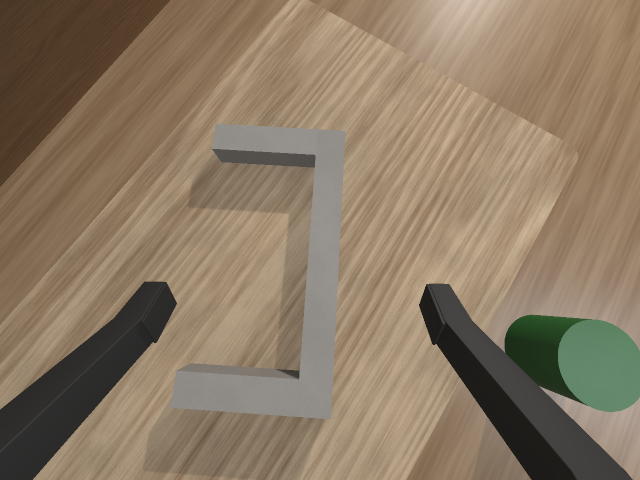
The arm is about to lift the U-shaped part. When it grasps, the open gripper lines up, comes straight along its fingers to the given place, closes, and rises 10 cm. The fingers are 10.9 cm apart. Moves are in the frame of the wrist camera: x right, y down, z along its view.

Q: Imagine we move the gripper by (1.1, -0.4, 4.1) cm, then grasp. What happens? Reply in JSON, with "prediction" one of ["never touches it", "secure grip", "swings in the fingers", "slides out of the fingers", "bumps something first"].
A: {"prediction": "secure grip"}
